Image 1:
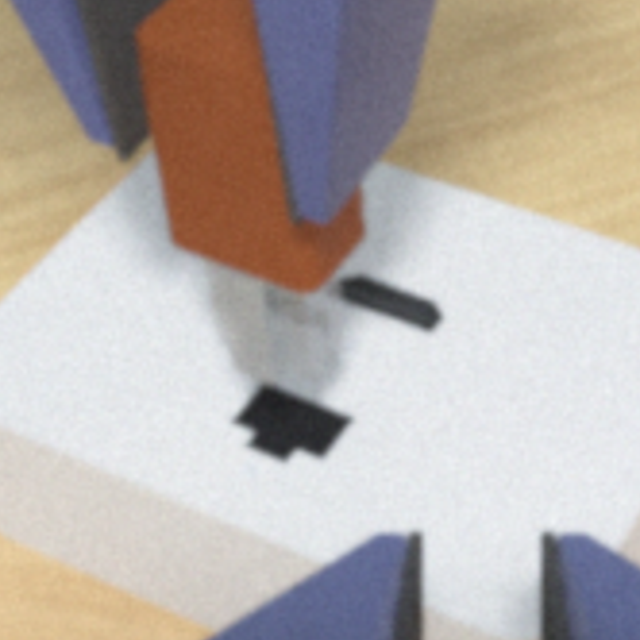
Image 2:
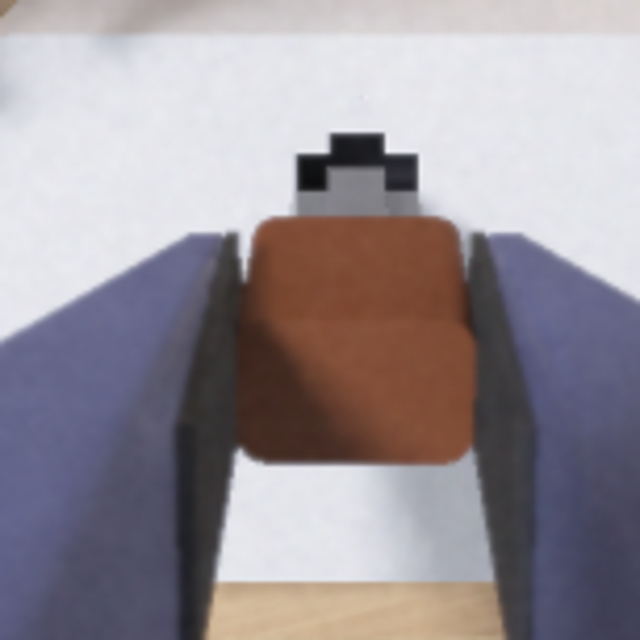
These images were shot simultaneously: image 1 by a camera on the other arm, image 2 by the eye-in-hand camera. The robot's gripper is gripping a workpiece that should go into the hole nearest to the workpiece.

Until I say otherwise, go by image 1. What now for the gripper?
It's lined up and straight, so slide it straight in.
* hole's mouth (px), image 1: x=292, y=420
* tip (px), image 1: x=282, y=345
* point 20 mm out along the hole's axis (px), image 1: x=275, y=288
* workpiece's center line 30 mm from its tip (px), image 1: x=253, y=117
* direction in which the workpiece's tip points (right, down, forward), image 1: [0.00, 0.65, 0.76]
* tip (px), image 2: x=356, y=224
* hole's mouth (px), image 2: x=356, y=189
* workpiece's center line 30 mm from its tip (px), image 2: x=355, y=344
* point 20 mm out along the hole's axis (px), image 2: x=356, y=254
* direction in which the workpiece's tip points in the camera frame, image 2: [0.00, -0.28, 0.96]
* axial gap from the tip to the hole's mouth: 11.9 mm
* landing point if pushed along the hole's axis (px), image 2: x=356, y=187
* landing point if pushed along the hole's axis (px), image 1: x=291, y=421
